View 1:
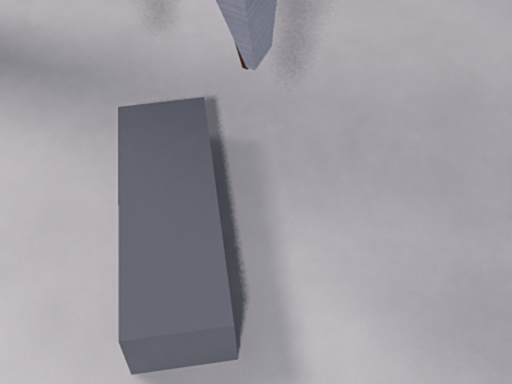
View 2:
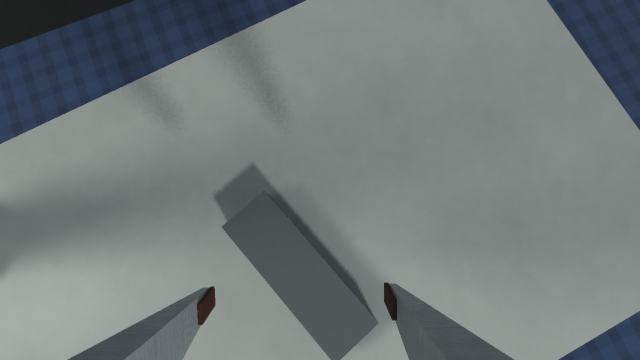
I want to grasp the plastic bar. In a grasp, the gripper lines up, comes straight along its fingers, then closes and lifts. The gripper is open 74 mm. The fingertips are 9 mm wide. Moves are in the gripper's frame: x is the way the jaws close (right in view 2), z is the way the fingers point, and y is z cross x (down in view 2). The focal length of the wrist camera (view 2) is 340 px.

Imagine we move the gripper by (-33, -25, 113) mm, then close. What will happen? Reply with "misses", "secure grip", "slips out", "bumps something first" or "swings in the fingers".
slips out

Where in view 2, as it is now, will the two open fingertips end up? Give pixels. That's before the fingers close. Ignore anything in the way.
(216, 200) and (312, 198)

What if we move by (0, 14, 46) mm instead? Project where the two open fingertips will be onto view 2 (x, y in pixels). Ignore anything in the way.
(240, 285) and (368, 282)
